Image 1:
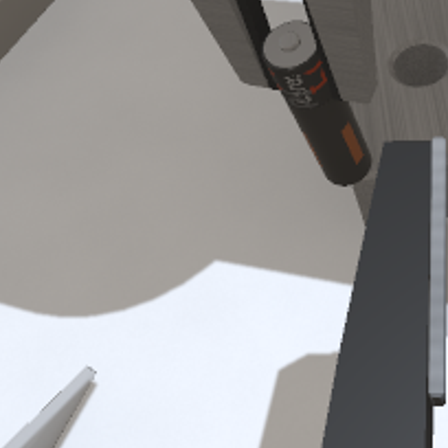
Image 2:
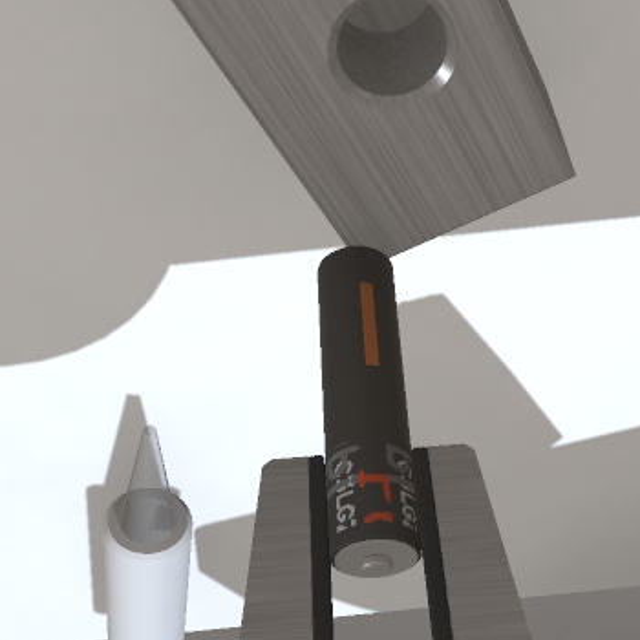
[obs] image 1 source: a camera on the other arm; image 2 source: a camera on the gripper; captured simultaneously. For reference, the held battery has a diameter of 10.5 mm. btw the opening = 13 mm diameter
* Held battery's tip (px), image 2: (355, 270)
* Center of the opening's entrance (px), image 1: (420, 61)
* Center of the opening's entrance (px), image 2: (392, 51)
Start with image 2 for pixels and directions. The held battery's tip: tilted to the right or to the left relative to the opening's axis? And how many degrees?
1° right
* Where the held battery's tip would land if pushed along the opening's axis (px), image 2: (354, 262)
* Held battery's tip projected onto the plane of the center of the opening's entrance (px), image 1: (349, 168)
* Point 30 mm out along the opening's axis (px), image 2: (418, 213)
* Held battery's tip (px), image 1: (347, 164)
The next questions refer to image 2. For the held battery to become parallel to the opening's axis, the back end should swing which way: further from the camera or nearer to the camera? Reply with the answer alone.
Nearer
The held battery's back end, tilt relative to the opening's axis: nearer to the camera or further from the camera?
Further
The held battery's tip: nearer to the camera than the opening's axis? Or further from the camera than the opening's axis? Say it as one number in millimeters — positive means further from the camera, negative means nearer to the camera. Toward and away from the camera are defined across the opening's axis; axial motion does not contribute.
31.1
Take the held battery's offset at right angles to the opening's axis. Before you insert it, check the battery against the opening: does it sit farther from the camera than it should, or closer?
Farther
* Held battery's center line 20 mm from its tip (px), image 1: (324, 115)
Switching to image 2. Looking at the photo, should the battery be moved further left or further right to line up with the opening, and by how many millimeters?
Further right, 7.8 mm
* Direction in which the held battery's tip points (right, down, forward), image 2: [-0.06, -0.81, 0.58]
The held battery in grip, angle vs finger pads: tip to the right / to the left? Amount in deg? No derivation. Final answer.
0°
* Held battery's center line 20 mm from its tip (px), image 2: (363, 387)
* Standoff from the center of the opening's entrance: 1.6 mm
